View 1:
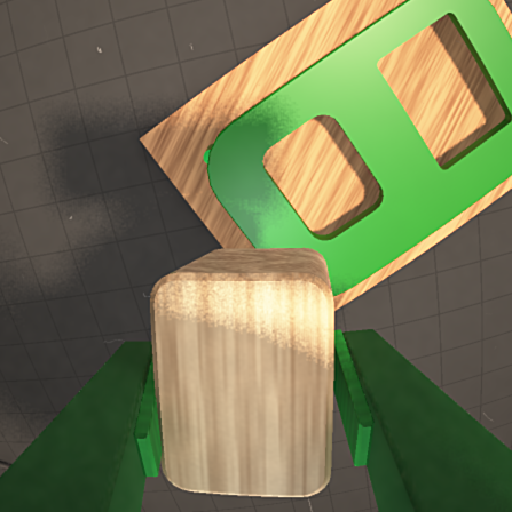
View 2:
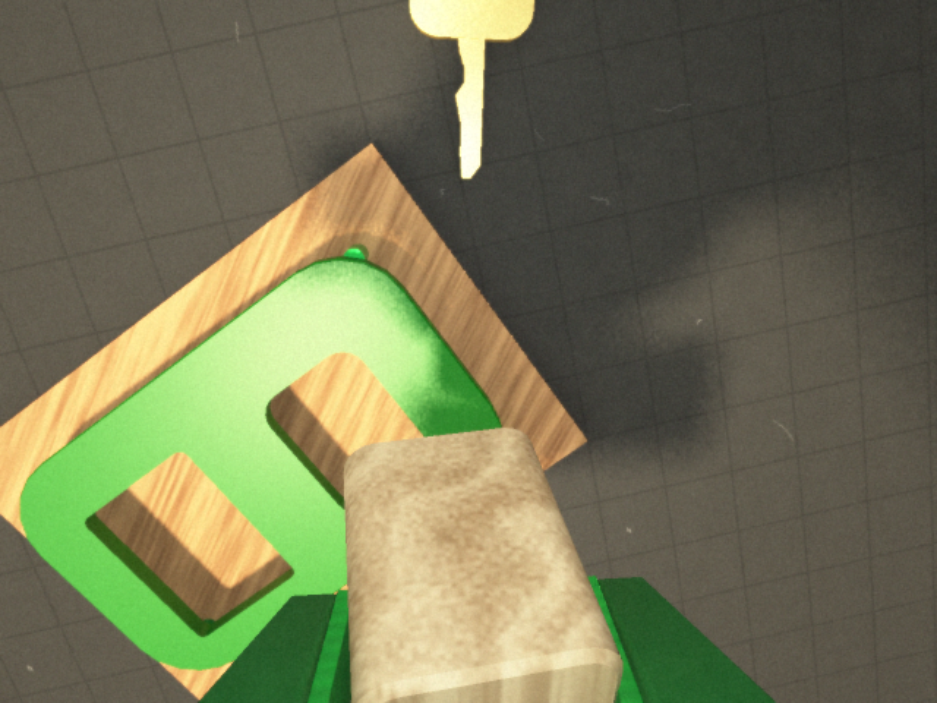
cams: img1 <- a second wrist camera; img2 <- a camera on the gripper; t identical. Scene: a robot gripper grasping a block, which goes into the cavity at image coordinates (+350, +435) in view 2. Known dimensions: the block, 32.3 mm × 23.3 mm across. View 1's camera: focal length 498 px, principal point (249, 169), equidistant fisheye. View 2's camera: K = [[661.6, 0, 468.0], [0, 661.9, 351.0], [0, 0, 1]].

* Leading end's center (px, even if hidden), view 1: (265, 332)
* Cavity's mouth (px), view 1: (324, 179)
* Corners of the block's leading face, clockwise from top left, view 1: (206, 252), (322, 251), (322, 405), (211, 403)
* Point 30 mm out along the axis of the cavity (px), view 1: (340, 209)
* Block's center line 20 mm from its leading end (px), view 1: (252, 367)
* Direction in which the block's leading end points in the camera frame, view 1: [0.13, 0.06, 0.99]
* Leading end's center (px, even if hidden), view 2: (441, 527)
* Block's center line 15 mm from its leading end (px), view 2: (461, 624)
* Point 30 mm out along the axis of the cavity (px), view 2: (334, 496)
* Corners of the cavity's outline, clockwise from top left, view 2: (254, 410), (347, 342), (442, 459), (352, 521)
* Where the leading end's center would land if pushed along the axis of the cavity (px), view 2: (432, 378)
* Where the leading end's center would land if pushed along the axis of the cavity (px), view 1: (261, 220)
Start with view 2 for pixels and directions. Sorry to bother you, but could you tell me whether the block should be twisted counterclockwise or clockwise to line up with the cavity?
Counterclockwise
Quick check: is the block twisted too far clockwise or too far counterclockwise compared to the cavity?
clockwise
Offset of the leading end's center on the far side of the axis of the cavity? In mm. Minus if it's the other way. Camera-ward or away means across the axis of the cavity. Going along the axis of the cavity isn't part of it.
-16
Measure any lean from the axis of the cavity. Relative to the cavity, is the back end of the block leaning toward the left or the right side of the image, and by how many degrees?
Toward the right side, 9 degrees
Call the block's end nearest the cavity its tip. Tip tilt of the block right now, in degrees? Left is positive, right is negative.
+9°
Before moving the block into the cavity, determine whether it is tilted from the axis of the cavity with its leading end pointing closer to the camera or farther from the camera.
Closer
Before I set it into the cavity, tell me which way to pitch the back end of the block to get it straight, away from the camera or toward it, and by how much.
Toward the camera by 15°
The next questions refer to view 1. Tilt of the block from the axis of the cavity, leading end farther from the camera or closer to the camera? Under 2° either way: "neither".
Farther
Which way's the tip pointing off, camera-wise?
Away from the camera.
